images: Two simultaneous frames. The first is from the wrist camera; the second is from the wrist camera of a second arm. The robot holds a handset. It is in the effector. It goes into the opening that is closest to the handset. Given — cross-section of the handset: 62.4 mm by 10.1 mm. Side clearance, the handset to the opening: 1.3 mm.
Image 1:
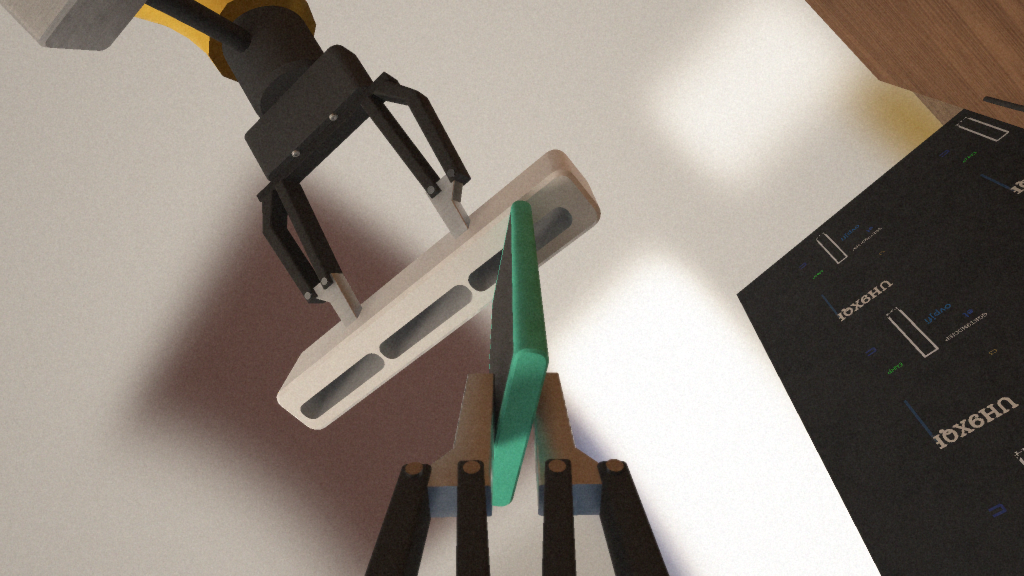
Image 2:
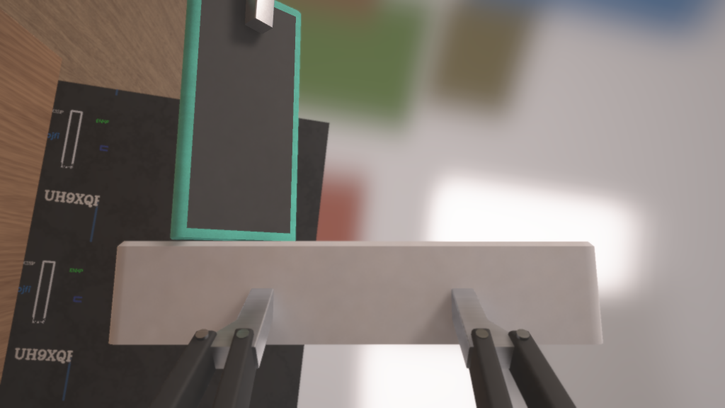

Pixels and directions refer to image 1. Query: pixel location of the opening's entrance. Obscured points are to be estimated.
[519, 250]

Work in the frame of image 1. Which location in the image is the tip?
[511, 257]

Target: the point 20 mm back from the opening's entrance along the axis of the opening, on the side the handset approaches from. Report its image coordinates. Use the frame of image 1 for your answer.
[519, 266]

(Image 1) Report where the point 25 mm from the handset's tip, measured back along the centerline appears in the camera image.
[511, 278]

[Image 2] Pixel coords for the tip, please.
[238, 241]

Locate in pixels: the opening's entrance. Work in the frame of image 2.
[227, 243]

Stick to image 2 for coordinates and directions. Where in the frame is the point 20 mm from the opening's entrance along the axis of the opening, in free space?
[229, 203]

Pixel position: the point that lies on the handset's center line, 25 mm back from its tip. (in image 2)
[240, 192]

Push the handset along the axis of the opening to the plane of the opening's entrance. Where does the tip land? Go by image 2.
[238, 243]

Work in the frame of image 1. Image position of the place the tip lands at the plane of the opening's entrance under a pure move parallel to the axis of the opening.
[511, 256]

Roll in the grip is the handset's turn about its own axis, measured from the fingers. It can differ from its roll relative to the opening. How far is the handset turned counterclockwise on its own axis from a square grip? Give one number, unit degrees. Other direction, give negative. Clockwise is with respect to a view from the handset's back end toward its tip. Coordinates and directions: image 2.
-12

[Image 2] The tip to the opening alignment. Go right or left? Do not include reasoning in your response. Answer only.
Left

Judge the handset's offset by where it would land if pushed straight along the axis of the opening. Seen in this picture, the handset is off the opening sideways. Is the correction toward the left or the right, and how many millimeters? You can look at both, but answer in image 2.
Toward the left, 5 mm

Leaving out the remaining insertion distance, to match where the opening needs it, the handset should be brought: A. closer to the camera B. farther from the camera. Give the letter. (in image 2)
B

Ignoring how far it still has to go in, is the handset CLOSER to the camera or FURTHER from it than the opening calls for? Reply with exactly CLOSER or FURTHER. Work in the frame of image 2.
CLOSER

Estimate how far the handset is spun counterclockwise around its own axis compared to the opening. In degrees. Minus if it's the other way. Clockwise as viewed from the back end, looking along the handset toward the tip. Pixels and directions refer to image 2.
39
